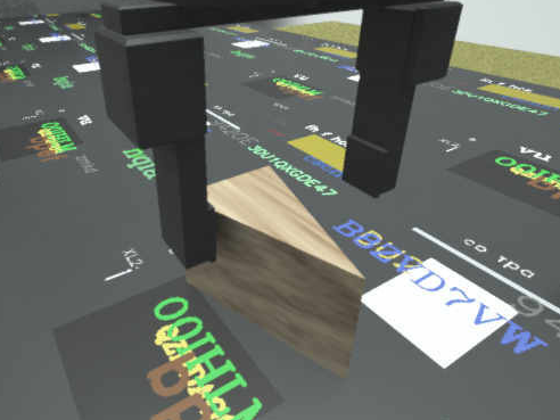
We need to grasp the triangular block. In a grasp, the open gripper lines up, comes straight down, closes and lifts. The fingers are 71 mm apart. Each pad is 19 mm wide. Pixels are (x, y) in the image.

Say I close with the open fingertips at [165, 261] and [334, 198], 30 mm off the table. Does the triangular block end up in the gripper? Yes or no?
Yes
